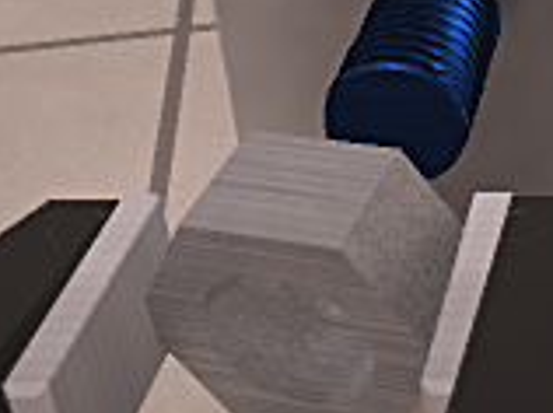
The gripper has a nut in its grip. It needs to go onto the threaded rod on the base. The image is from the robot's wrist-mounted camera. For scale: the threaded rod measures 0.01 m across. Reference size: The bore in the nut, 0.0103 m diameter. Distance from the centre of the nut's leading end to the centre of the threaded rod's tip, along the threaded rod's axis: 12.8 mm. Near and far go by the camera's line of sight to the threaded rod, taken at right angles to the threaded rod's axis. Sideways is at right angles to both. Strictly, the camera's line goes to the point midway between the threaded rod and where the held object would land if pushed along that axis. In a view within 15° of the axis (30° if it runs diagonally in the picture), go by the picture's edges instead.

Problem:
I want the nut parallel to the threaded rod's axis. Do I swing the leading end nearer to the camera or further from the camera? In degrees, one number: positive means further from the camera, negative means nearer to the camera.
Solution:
13

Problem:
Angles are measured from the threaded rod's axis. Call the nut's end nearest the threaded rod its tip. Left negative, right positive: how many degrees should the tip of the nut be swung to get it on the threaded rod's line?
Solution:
-8°

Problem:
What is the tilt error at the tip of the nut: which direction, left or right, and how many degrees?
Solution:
Right, 8°

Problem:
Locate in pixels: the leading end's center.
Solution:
(350, 238)

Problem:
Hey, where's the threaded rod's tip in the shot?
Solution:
(394, 127)

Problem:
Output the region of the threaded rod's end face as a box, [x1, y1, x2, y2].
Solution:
[322, 65, 465, 187]
